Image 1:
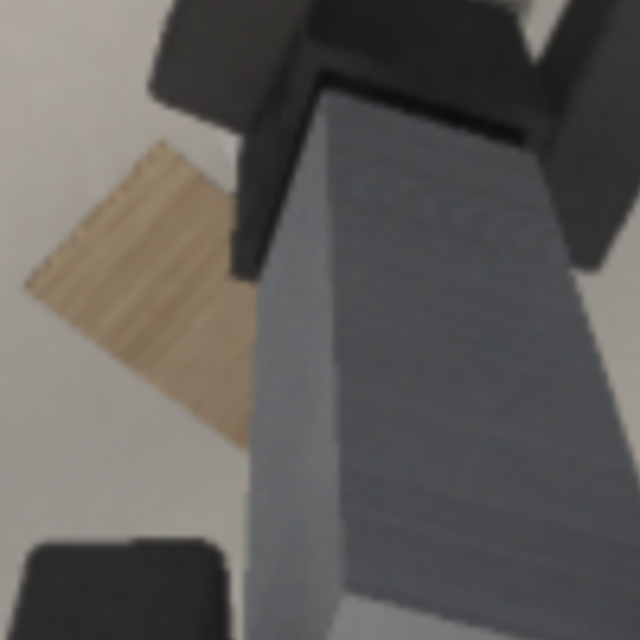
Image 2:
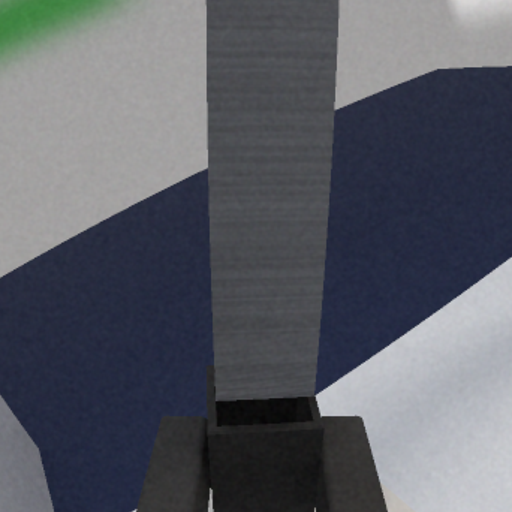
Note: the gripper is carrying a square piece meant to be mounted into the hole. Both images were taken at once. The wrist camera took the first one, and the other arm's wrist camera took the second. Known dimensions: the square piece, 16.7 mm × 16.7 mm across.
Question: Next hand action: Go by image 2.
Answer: It's lined up and straight, so guide it straight in.

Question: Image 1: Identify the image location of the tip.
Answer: (395, 222)

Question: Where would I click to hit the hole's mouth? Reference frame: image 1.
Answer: (391, 199)

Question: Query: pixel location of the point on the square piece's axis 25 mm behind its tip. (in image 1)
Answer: (410, 344)

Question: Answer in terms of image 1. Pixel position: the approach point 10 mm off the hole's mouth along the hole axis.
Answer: (396, 241)

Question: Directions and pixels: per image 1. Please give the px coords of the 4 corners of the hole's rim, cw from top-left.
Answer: (320, 65), (530, 130), (459, 327), (254, 266)

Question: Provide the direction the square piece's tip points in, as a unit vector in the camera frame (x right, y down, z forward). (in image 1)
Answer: [-0.06, -0.26, 0.96]

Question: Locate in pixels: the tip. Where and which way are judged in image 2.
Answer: (260, 369)

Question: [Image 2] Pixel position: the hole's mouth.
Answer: (261, 393)

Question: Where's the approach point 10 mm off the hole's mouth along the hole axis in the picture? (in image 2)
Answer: (261, 349)

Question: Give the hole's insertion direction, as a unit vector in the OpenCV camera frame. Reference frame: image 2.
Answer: [-0.01, 0.86, 0.51]

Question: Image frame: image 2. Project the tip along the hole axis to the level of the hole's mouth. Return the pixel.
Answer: (260, 393)

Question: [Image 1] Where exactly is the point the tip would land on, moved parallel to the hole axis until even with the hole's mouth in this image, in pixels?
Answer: (392, 199)
